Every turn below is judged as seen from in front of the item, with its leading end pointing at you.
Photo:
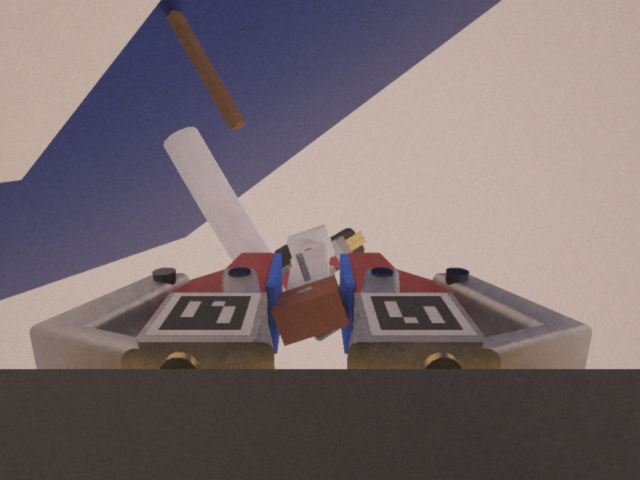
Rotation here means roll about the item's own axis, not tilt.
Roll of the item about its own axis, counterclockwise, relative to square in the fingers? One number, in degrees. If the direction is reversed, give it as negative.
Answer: -18.8
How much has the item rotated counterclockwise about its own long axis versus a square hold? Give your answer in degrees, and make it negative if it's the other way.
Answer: -18.8
